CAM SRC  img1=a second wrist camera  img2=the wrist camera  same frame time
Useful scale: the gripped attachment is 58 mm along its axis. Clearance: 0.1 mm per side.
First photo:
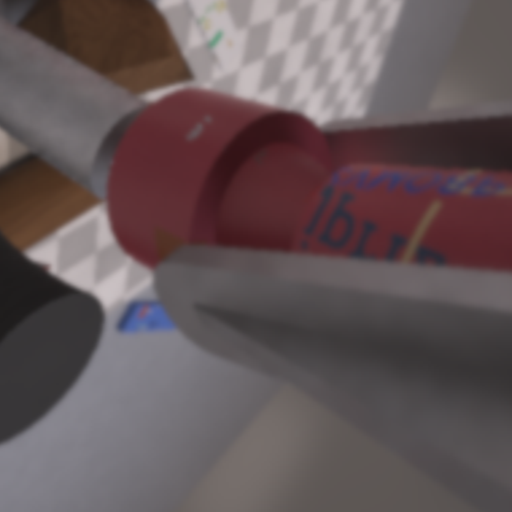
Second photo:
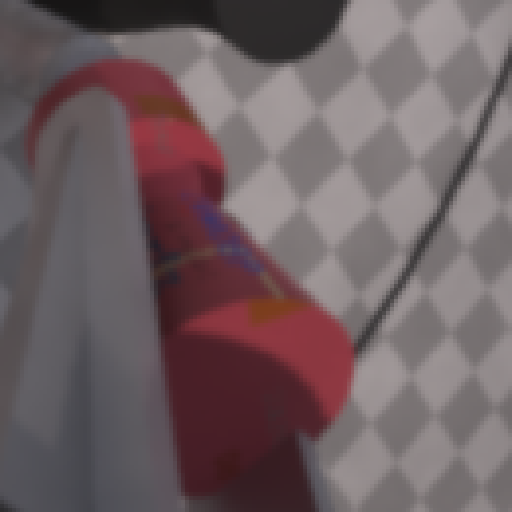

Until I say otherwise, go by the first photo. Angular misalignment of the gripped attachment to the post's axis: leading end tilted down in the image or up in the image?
Down
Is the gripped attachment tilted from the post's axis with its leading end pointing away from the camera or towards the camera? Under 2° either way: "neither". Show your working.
If it were straight, the gripped attachment would be seen about 62° from end-on
It's seen about 45° from end-on
Its tail end leans 62 - 45 = 17° towards the camera, so its leading end points away from the camera
Final answer: Away
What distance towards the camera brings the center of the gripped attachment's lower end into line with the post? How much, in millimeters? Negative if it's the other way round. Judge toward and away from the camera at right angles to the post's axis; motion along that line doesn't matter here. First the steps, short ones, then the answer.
The first photo: leading end at (183, 178), post at (139, 159)
The second photo: leading end at (107, 131), post at (88, 87)
Let g be the gap along the axis, d the offset away from the first photo's camera, and s the offset downward in the first photo
s ≈ -1.2 mm
In the first photo it looks 7.7 mm out along the axis: 0.85 g + 0.53 d = 7.7
In the second photo it looks 4.9 mm across the axis (down is positive): -0.9 d - 0.44 s = 4.9
Solving: g = 12.1 mm, d = -4.9 mm
Final answer: -4.9
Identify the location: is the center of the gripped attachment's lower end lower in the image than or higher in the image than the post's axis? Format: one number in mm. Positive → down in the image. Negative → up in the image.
-1.2
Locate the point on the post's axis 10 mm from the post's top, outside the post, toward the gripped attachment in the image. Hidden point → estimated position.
(181, 186)
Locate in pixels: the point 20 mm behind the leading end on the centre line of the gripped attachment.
(276, 216)
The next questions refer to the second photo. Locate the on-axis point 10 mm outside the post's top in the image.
(111, 101)
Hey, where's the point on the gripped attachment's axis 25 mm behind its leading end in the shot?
(151, 225)
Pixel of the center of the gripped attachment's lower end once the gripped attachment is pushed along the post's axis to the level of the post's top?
(79, 112)
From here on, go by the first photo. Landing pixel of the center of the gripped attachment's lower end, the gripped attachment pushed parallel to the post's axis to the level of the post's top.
(130, 145)
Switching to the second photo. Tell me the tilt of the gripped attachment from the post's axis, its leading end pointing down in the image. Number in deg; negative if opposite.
-16
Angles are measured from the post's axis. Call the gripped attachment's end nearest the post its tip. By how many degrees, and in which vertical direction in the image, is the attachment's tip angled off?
16° up
